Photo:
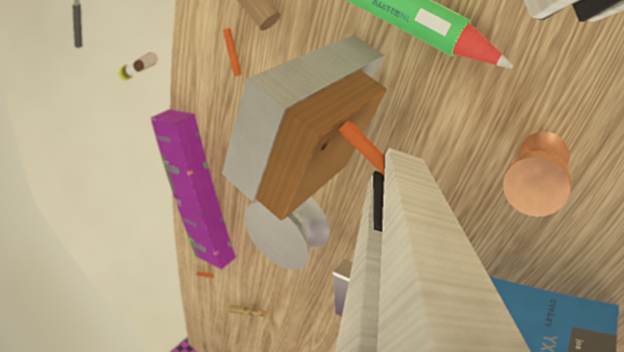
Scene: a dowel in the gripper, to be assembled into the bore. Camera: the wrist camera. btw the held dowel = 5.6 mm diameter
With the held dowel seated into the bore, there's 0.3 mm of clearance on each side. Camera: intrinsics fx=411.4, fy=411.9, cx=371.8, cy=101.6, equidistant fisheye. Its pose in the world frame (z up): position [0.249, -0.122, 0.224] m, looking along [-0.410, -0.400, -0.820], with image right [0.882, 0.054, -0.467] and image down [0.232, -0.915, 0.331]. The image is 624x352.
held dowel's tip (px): [343, 125]
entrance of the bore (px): [325, 144]
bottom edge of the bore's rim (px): [320, 151]
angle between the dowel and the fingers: 65 deg
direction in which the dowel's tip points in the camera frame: [-0.71, -0.70, 0.03]
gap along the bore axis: 2.0 mm
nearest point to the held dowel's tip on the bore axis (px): [329, 147]
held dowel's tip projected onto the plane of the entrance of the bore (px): [339, 122]
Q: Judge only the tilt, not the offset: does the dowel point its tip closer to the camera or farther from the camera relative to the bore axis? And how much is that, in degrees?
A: closer, 12 deg
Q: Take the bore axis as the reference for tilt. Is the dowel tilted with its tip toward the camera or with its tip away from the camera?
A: It's tilted 12° with its tip toward the camera.
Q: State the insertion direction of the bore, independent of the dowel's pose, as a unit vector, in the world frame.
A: [-0.92, 0.39, 0.00]
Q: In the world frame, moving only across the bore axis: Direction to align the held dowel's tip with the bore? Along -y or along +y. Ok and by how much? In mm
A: -y, 9.5 mm
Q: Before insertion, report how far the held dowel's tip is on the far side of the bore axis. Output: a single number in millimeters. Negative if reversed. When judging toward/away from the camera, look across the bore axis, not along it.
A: -3.9
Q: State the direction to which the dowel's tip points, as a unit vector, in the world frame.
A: [-0.80, 0.59, 0.08]
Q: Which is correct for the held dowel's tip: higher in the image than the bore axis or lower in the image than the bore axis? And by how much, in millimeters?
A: higher, 10.2 mm
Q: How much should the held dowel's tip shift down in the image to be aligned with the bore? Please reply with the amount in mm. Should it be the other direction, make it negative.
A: 10.2
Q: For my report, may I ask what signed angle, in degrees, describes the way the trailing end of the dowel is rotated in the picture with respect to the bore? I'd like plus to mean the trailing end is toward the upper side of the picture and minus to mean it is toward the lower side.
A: -7°
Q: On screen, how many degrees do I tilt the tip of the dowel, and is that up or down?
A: 7°, down
